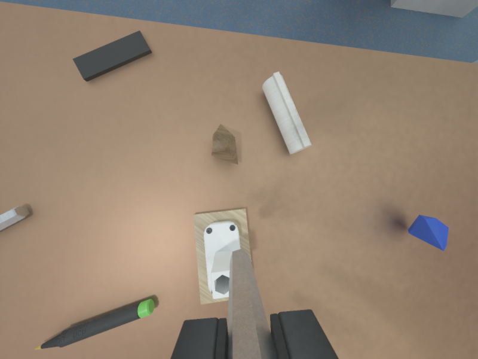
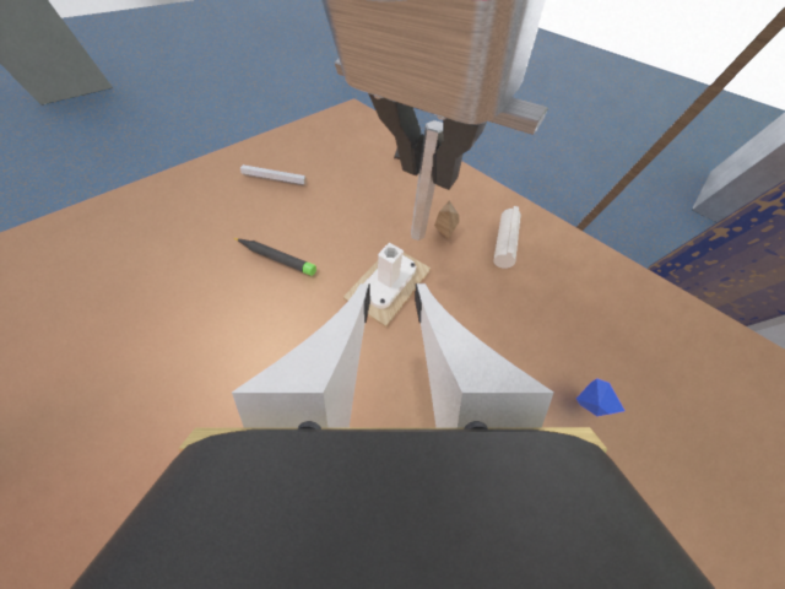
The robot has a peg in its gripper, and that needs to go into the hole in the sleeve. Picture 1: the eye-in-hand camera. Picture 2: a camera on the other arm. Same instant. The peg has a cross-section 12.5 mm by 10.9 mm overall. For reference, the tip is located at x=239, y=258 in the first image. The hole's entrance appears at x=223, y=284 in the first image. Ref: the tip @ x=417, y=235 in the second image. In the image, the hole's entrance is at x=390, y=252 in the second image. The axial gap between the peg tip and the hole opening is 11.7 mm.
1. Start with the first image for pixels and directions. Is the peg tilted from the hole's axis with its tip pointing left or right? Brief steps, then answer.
Tip at x=239, y=258
50 mm back along its center line: x=246, y=320
If it were straight, that would be at x=251, y=319
The difference has a component of 5.1 px left
At about 3.13 px/mm, that's 5.1 / 3.13 = 1.6 mm
Its tail end leans asin(1.6 / 50) = 2° that way, so its tip points right
Final answer: Right

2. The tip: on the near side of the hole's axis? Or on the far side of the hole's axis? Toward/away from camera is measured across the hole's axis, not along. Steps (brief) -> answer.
The first image: tip at x=239, y=258, hole at x=223, y=284
The second image: tip at x=417, y=235, hole at x=390, y=252
Let g be the gap along the axis, d the offset away from the first image's camera, and s the offset to the right in the first image
s ≈ 11.5 mm
In the first image it looks -13.7 mm out along the axis: 0.46 g + 0.88 d - 0.08 s = -13.7
In the second image it looks 15.9 mm out along the axis: 0.64 g - 0.64 d - 0.42 s = 15.9
Solving: g = 11.7 mm, d = -20.7 mm
Final answer: Near side

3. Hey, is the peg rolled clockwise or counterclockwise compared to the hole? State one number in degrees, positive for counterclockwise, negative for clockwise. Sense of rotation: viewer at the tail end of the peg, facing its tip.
-20

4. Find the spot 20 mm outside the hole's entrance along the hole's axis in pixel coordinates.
x=222, y=304

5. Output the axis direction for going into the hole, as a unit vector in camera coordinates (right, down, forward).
[-0.07, 0.08, 0.99]

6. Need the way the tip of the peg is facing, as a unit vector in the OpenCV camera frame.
[-0.04, 0.08, 1.00]

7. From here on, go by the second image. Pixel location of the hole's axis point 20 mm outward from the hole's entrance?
x=392, y=236

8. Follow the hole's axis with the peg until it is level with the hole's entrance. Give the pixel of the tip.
x=415, y=245

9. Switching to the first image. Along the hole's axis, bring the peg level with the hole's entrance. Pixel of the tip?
x=238, y=251

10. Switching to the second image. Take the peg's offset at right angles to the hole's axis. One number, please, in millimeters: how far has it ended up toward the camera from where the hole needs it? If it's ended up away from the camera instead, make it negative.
-12.4 mm

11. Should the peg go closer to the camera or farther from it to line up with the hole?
Closer
